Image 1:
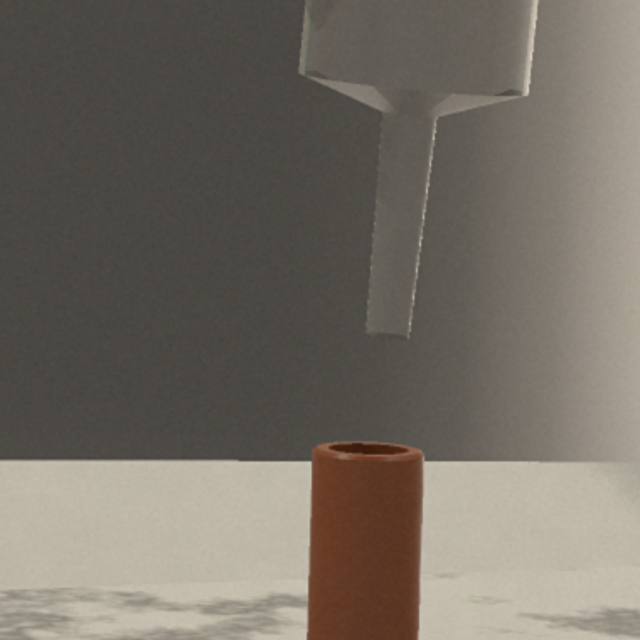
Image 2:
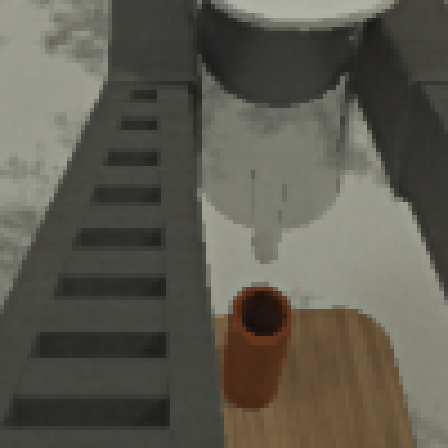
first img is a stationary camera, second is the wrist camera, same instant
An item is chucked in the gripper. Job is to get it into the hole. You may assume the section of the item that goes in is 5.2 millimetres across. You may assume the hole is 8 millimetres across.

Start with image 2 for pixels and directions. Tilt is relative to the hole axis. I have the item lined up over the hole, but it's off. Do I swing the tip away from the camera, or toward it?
Away from the camera.
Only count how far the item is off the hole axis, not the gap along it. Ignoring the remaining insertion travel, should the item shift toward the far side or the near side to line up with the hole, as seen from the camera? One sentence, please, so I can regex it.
It should shift toward the near side.
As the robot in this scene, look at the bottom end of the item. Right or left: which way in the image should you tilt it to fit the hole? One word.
left
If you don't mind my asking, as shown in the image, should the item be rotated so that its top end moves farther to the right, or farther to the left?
Its top end should move 4° farther to the right.
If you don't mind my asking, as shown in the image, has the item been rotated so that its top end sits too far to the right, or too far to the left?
Its top end sits 4° too far to the left.
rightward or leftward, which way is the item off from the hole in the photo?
leftward
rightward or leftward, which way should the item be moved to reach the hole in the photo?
rightward
